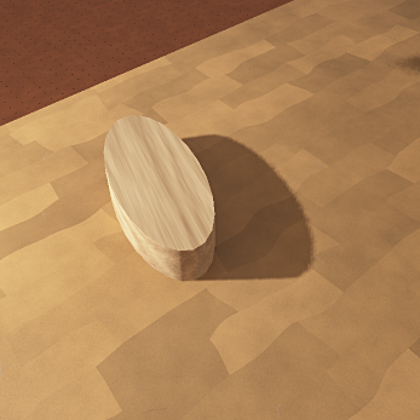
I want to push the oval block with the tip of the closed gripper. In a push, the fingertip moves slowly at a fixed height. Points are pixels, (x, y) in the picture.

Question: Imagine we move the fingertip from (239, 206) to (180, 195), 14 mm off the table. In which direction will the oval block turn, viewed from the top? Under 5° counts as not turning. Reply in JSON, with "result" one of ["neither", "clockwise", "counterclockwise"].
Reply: {"result": "neither"}
